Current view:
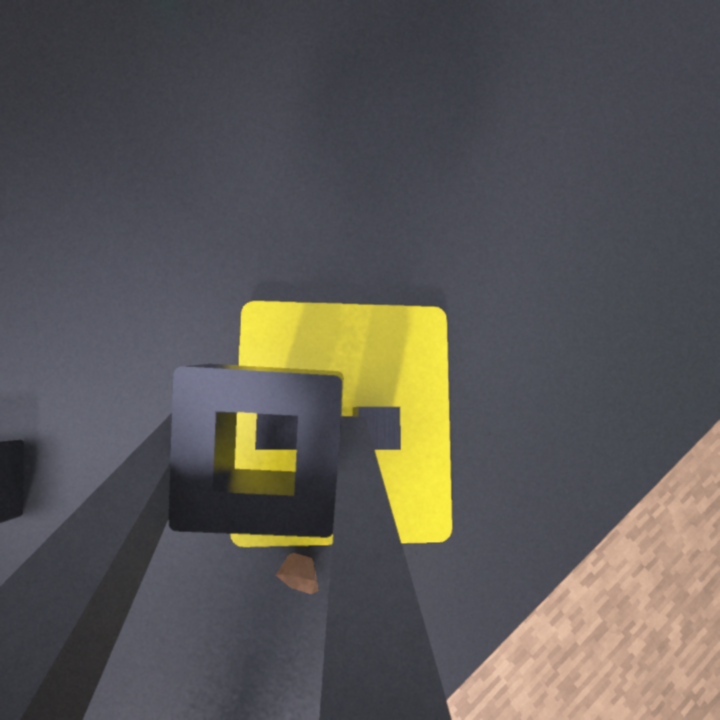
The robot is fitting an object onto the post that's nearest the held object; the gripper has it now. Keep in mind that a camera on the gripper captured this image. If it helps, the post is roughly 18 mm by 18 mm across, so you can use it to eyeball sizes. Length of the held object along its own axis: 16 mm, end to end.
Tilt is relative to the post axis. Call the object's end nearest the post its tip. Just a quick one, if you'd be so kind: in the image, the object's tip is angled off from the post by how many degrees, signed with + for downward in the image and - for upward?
-10.1°
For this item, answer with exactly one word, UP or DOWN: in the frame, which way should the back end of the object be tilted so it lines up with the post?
UP
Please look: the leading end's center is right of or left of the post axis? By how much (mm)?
Right, 5 mm
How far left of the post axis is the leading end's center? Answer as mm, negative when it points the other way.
-5
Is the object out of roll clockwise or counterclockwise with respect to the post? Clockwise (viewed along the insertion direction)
Clockwise
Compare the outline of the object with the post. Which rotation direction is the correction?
Counterclockwise
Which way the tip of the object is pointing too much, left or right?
It points too much to the right.
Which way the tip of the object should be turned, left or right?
It should be turned to the left.
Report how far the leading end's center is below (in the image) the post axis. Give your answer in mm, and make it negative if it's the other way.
0
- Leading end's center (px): (270, 436)
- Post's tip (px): (278, 427)
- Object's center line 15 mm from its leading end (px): (256, 452)
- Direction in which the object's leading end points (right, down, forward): [-0.03, -0.05, 1.00]
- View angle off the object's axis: 18.5 degrees
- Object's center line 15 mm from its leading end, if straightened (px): (260, 441)
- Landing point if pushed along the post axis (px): (290, 428)
